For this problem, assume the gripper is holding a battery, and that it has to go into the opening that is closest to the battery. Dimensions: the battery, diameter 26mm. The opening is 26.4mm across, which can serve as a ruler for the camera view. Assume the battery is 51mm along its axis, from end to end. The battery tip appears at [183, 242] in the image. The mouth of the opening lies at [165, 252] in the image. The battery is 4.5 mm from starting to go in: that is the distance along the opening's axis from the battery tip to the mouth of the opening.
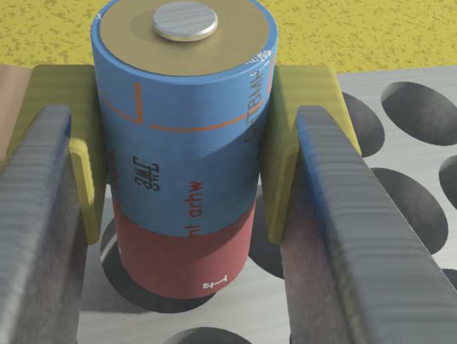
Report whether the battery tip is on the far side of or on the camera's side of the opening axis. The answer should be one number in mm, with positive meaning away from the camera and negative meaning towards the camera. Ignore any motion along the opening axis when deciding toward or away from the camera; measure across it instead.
0.9
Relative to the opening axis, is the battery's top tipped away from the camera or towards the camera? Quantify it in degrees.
Away, 1°
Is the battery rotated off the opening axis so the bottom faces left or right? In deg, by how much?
Right, 12°
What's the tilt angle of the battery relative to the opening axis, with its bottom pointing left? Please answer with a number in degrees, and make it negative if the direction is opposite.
-12
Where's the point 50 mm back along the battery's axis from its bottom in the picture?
[184, 24]
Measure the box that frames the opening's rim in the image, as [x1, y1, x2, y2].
[100, 200, 227, 313]
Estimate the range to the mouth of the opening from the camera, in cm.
11.7 cm
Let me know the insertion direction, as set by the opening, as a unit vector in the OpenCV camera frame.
[-0.21, 0.66, 0.72]
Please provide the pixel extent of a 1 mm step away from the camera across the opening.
4.2
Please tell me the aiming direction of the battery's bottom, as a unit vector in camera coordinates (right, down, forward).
[-0.01, 0.72, 0.69]
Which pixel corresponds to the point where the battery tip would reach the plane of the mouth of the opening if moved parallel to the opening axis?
[179, 253]
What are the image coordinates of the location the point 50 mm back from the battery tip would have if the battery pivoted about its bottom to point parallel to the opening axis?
[255, 45]
